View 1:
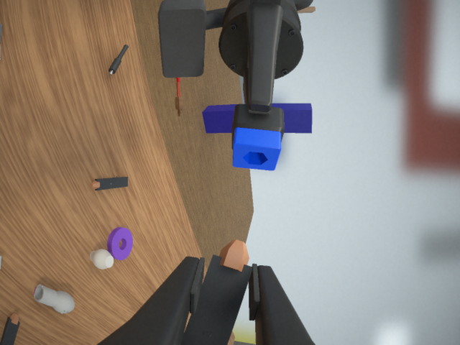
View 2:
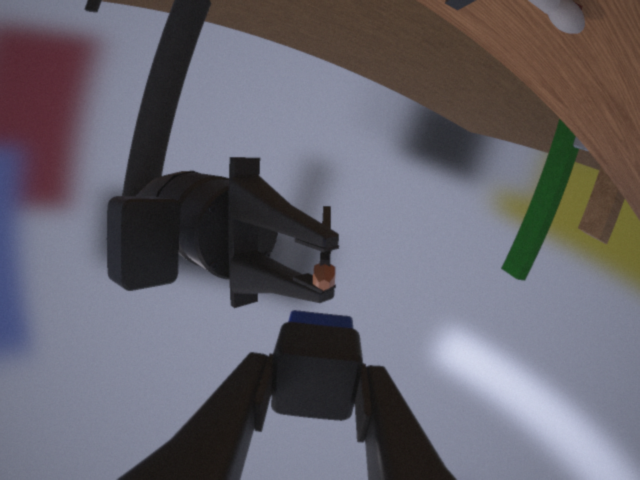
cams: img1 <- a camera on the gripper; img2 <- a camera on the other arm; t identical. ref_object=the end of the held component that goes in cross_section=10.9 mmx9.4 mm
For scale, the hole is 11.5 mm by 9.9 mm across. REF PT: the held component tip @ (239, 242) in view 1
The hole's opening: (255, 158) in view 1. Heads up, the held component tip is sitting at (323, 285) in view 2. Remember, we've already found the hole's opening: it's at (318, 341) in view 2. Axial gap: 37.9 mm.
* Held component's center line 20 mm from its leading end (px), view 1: (222, 292)
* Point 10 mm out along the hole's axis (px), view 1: (254, 178)
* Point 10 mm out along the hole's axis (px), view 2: (319, 325)
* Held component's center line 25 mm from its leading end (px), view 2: (324, 256)
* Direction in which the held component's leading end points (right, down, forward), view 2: [-0.03, 0.44, -0.90]
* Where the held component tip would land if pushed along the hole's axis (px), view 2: (320, 331)
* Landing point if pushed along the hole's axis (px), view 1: (247, 157)
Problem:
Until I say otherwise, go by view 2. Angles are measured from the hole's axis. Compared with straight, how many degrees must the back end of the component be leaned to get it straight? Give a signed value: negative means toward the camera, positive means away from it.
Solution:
+12°
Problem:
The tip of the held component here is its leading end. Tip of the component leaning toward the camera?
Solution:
No
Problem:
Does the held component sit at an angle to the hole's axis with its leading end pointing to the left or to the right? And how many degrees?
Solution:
1° right
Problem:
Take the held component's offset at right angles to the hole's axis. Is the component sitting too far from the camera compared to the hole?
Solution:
No
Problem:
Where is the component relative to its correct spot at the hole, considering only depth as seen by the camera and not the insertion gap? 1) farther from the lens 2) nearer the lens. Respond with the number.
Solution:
2
